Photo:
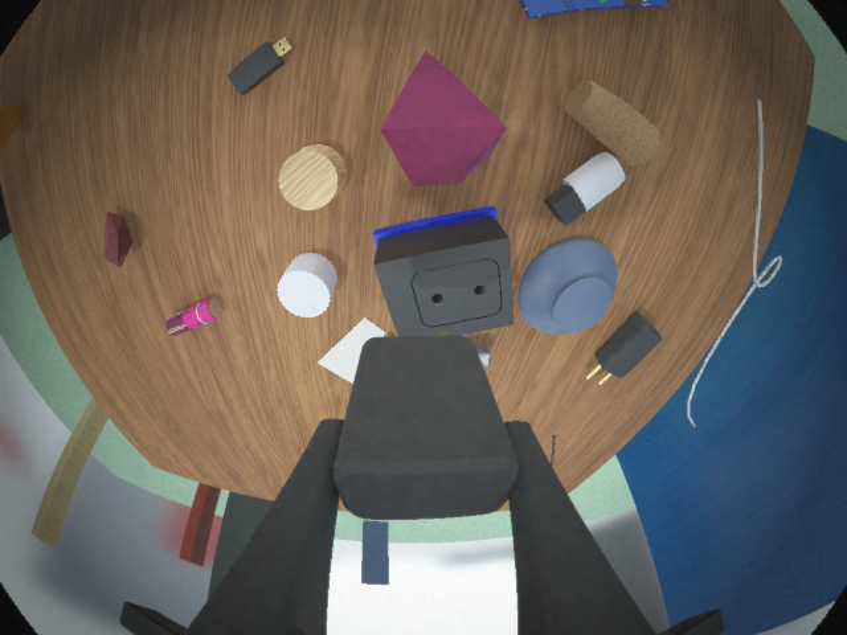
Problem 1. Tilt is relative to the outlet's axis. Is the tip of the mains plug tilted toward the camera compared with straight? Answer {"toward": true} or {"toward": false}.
{"toward": false}
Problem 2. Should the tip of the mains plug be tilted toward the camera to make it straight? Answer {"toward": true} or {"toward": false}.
{"toward": true}
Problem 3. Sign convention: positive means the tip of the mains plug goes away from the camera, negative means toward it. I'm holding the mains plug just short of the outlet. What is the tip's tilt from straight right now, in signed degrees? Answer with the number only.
13
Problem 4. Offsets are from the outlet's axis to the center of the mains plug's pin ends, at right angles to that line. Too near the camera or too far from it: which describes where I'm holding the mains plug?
Too near the camera.
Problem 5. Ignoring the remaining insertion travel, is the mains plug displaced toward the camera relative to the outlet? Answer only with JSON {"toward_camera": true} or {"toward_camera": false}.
{"toward_camera": true}
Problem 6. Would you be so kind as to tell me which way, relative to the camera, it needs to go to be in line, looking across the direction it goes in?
Away from the camera
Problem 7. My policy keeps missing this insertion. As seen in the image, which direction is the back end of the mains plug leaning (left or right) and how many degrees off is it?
Right, 2 degrees
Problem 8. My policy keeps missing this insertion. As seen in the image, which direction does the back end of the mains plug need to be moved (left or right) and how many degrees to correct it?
Left, 2 degrees
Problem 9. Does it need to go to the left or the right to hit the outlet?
right
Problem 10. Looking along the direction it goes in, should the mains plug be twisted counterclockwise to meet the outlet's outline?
Yes.
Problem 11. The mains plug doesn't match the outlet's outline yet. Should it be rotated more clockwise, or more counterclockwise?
It should be rotated more counterclockwise.
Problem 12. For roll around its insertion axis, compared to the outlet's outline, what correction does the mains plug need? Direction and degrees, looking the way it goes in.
Counterclockwise 13°
